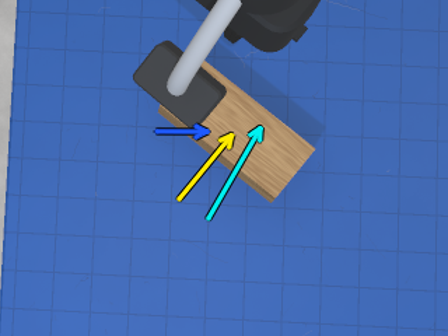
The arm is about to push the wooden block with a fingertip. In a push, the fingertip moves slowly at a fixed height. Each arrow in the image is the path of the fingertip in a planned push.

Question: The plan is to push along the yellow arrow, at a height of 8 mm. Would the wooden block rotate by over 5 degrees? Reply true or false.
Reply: false
